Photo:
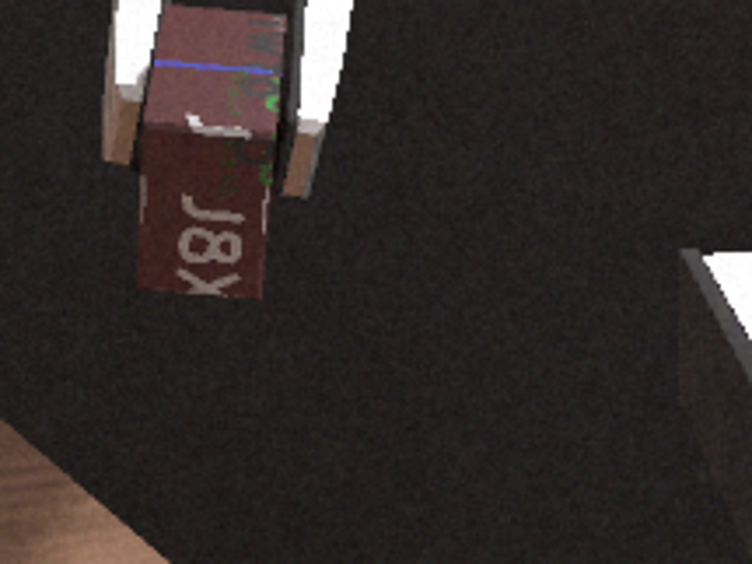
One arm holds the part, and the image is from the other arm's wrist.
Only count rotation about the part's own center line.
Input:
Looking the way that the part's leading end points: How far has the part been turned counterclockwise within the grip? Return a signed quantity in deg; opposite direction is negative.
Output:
-7
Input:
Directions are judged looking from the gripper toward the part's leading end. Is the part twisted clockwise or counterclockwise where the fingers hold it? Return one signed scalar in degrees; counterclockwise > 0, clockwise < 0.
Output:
-7
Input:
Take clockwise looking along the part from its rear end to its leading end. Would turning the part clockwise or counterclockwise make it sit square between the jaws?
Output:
counterclockwise
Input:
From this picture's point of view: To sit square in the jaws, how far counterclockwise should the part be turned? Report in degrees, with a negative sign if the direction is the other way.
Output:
-7
